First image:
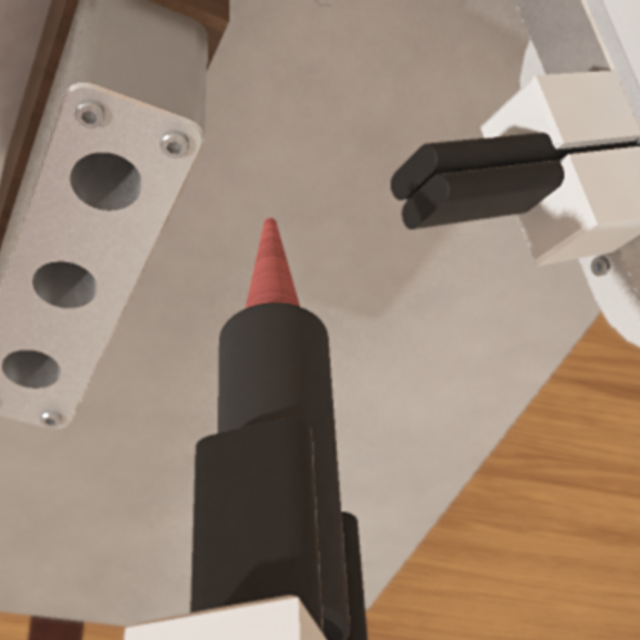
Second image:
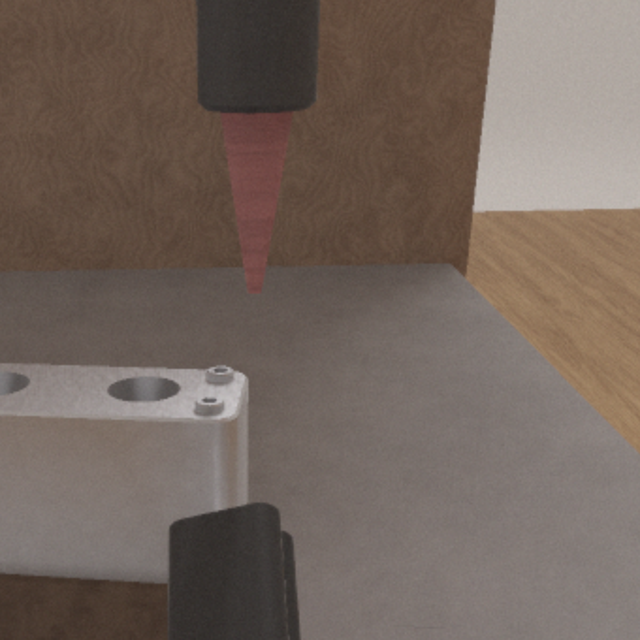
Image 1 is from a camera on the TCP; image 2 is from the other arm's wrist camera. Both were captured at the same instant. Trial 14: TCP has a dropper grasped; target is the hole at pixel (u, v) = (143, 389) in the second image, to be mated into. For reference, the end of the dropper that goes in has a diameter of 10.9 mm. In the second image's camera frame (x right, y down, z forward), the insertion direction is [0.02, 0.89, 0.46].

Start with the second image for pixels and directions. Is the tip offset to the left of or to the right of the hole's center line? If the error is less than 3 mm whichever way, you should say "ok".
Right

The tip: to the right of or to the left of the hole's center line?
Right

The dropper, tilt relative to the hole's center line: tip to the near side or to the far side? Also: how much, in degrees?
0°

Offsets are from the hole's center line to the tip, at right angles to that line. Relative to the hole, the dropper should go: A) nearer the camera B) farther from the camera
B
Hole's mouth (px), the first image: [106, 182]
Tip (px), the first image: [270, 222]
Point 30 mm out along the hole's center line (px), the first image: [93, 288]
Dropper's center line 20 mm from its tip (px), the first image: [272, 304]
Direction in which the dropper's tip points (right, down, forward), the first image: [0.00, -0.81, 0.59]
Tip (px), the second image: [254, 291]
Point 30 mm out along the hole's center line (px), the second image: [137, 233]
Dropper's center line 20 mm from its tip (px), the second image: [256, 160]
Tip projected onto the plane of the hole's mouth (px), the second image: [252, 443]
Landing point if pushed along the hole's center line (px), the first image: [267, 130]
